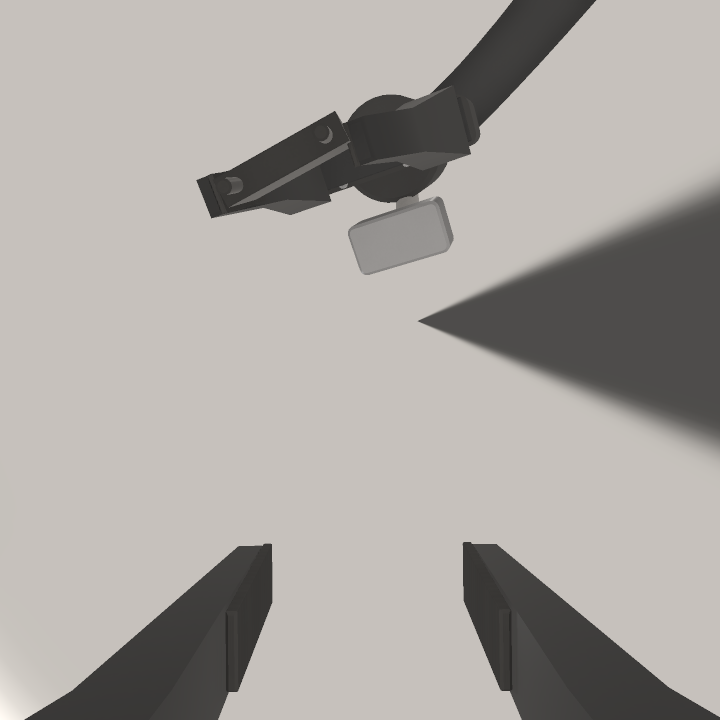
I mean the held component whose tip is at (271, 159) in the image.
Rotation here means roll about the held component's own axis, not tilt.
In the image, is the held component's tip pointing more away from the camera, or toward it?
toward
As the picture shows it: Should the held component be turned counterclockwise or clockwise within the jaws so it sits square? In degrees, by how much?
clockwise, 9 deg
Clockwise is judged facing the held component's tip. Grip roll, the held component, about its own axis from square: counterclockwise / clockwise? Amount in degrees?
counterclockwise, 9 deg
